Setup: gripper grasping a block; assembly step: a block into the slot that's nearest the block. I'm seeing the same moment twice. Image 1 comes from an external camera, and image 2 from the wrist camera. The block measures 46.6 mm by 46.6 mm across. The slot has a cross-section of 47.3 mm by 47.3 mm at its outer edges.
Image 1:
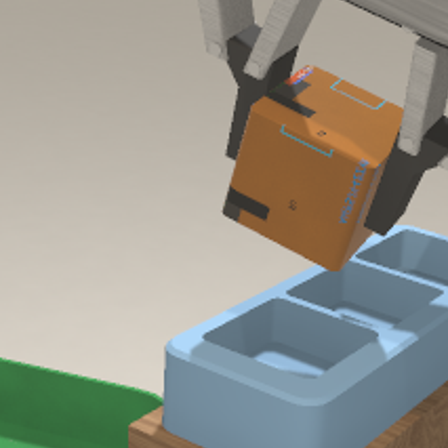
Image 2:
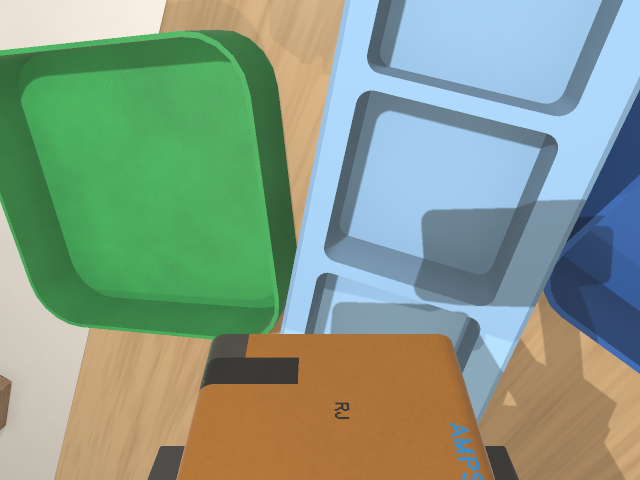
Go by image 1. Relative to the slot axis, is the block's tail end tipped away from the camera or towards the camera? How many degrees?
Towards, 15°

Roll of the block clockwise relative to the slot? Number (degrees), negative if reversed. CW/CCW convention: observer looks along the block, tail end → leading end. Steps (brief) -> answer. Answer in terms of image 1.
Across its leading end, its midline runs from (250, 185) to (363, 244)
Matched to the slot, that would run from (256, 181) to (357, 248)
So it's rolled about 10° counterclockwise
Final answer: -10

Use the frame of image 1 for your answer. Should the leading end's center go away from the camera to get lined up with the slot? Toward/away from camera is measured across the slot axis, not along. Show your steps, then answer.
Image 1: leading end at (306, 214), slot at (292, 335)
Image 2: leading end at (330, 411), slot at (378, 359)
Let g be the gap along the axis, d the offset away from image 1's camera, and s the offset to the right in image 1
s ≈ 1.3 mm
In image 1 it looks 43.0 mm out along the axis: 0.9 g + 0.44 d = 43.0
In image 2 it looks 13.5 mm out along the axis: 0.62 g - 0.68 d - 0.39 s = 13.5
Solving: g = 40.0 mm, d = 15.9 mm
Final answer: No

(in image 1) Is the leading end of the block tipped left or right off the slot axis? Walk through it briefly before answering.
Leading end at (306, 214)
30 mm back along its center line: (328, 145)
If it were straight, that would be at (313, 133)
The difference has a component of 16.6 px right
At about 2.89 px/mm, that's 16.6 / 2.89 = 5.7 mm
Its tail end leans asin(5.7 / 30) = 11° that way, so its leading end points left
Final answer: Left
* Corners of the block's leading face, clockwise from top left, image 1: (218, 213), (279, 161), (387, 216), (336, 274)
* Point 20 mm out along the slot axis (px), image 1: (296, 283)
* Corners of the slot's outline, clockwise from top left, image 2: (318, 269), (484, 321), (432, 441), (291, 390)
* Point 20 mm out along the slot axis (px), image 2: (366, 406)
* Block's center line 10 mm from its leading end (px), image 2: (331, 454)
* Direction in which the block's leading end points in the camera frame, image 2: [0.00, -0.55, 0.83]
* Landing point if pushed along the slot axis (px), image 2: (365, 313)
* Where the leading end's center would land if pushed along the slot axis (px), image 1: (297, 316)

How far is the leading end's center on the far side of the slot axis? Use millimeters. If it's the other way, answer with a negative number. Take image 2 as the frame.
-14.3

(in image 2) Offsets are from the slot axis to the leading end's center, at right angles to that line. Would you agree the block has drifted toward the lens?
Yes

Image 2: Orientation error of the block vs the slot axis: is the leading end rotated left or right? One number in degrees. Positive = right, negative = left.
-17

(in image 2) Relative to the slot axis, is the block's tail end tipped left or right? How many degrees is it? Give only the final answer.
Right, 17°
